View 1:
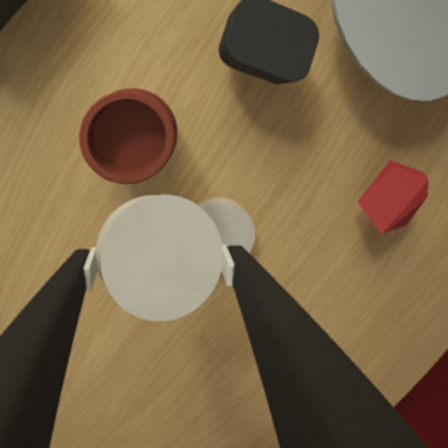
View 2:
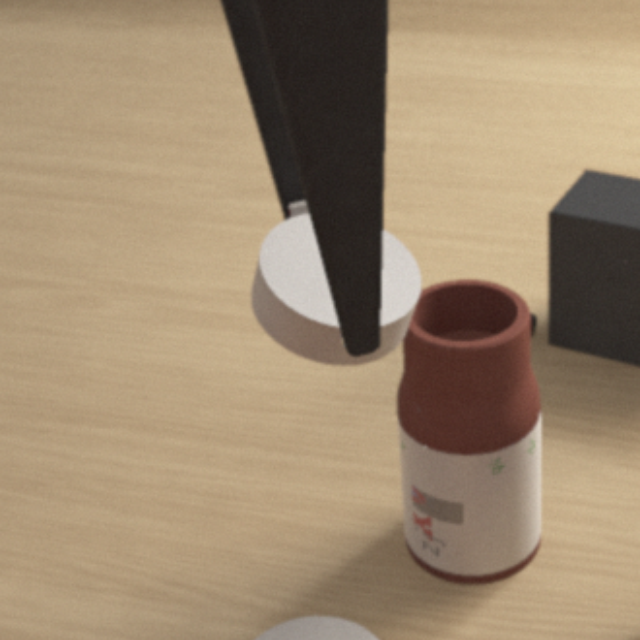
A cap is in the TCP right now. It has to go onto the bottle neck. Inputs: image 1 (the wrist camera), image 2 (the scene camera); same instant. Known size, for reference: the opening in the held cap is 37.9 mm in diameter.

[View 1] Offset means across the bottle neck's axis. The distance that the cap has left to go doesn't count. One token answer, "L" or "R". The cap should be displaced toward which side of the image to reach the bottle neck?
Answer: L

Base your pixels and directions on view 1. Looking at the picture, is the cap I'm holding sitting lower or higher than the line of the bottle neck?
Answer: lower

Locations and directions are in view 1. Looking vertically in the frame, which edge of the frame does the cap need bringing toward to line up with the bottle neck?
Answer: The top edge

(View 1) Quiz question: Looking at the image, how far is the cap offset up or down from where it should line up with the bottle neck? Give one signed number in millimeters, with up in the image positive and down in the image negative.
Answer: -39.9 mm

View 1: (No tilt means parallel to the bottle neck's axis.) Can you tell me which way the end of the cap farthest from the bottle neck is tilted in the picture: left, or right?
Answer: Right

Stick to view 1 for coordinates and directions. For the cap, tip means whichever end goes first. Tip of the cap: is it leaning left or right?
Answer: Left.

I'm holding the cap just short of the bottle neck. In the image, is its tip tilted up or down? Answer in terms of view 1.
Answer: Down
